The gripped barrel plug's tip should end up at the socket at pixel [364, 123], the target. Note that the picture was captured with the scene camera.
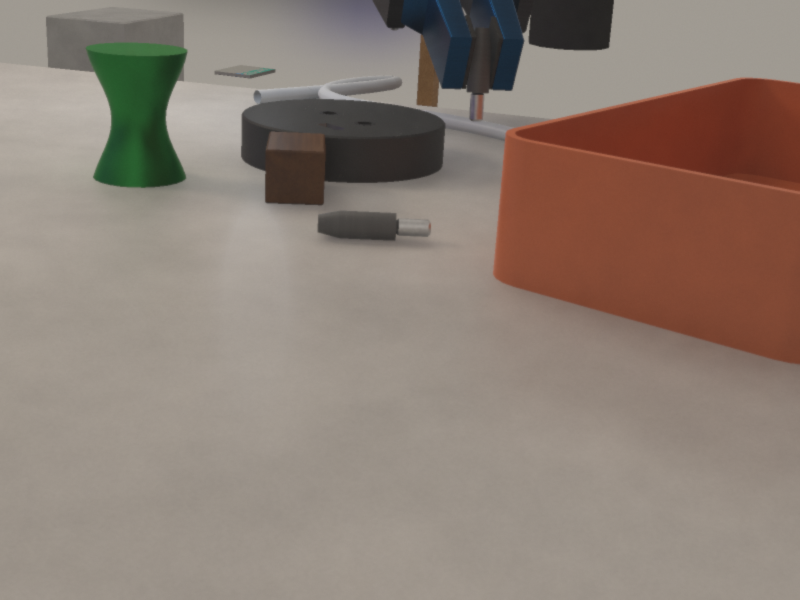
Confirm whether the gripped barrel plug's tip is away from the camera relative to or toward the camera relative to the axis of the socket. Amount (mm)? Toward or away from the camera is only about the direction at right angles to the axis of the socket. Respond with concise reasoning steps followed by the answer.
Tip at (475, 121), socket at (364, 123)
Gap along the axis ≈ 4.7 mm
Pushed straight in, it lands at (474, 133)
Its miss has a component of 2.8 px toward the camera
Scale that way ≈ 0.48 px/mm
Offset = 2.8 / 0.48 = 5.8 mm
=> 5.8 mm toward
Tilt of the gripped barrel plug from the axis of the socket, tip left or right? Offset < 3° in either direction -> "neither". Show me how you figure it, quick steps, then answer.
Tip at (475, 121)
30 mm back along its center line: (480, 42)
If it were straight, that would be at (482, 42)
The difference has a component of 1.2 px left
At about 2.61 px/mm, that's 1.2 / 2.61 = 0.5 mm
Its top leans asin(0.5 / 30) = 1° that way, so its tip points right
=> neither
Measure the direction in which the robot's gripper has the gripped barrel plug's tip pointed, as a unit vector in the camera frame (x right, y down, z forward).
[-0.04, 0.97, 0.23]
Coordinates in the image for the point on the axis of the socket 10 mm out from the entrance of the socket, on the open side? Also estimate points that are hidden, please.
(365, 98)
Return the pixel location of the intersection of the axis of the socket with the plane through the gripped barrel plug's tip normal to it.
(365, 111)
